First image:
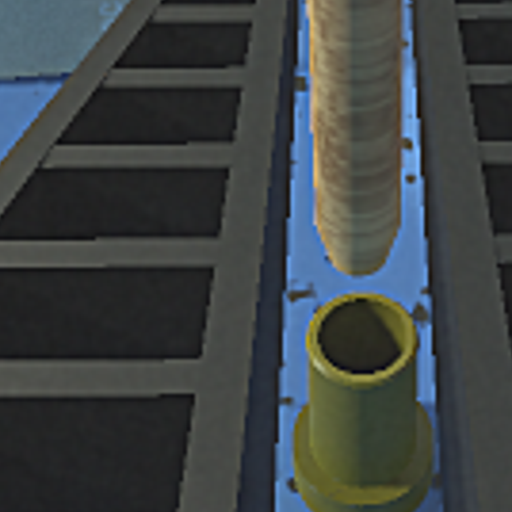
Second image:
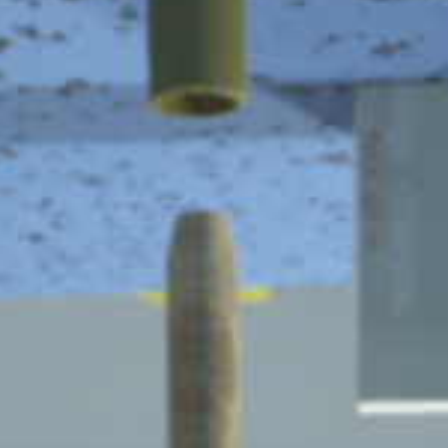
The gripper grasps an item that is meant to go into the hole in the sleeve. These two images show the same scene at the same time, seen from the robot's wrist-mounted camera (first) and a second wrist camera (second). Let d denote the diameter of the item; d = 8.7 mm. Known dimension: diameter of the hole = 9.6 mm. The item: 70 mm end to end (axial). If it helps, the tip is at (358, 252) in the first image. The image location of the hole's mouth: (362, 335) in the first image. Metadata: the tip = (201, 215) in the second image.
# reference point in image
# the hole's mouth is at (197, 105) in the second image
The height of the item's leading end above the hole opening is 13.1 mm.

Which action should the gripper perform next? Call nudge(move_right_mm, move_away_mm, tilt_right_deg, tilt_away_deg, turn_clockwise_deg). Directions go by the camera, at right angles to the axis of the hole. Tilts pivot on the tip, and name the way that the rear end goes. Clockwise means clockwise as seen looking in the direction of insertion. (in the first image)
nudge(0.3, -0.2, 0, 0, 0)
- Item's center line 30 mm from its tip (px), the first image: (356, 35)
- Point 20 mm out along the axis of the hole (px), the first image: (361, 207)
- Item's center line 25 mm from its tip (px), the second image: (203, 422)
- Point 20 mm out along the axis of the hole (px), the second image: (199, 272)
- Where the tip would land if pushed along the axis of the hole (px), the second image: (200, 105)
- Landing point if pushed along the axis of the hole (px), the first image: (359, 334)
